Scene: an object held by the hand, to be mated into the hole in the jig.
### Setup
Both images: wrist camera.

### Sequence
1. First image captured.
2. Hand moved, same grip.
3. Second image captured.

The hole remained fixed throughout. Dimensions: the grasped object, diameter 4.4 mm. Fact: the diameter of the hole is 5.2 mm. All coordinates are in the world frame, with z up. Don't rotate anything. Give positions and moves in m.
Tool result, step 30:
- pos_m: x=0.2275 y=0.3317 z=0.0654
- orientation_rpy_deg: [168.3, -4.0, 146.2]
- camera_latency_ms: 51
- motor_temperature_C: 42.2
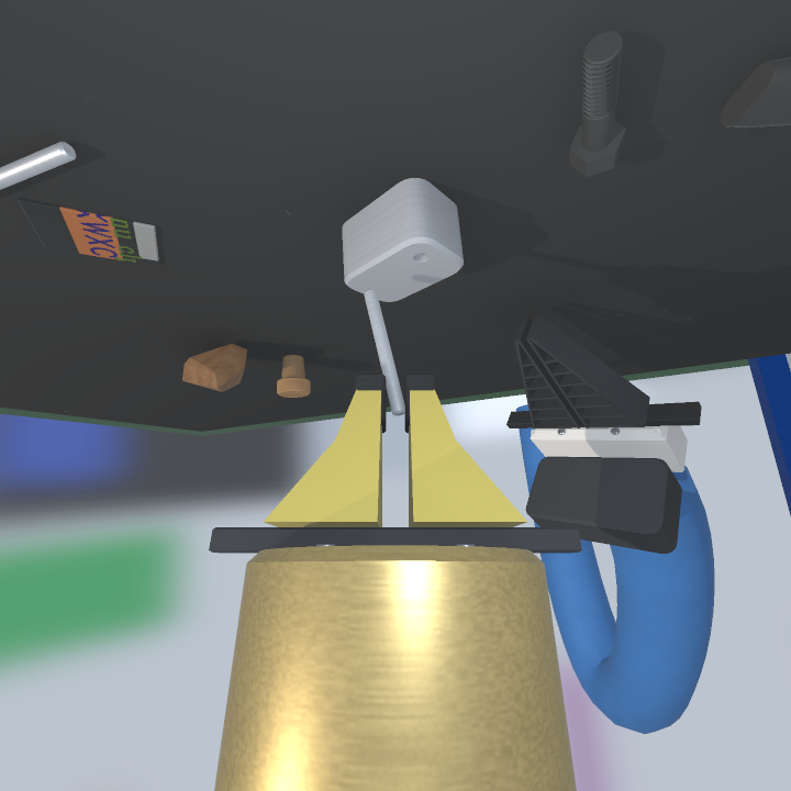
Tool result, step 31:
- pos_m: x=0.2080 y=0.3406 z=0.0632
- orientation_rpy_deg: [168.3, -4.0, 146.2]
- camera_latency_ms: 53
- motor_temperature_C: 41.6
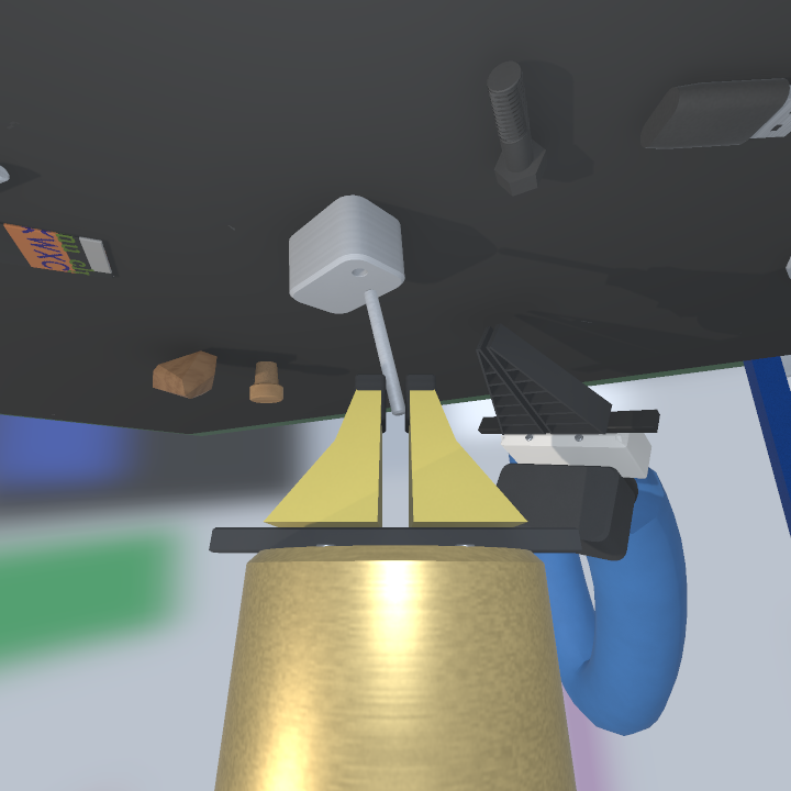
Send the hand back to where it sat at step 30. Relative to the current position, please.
x=0.0195 y=-0.0089 z=0.0022
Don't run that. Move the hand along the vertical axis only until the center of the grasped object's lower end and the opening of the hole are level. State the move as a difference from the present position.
x=0.0000 y=0.0000 z=-0.0067
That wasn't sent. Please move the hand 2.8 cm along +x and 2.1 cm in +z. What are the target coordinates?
x=0.2360 y=0.3406 z=0.0842
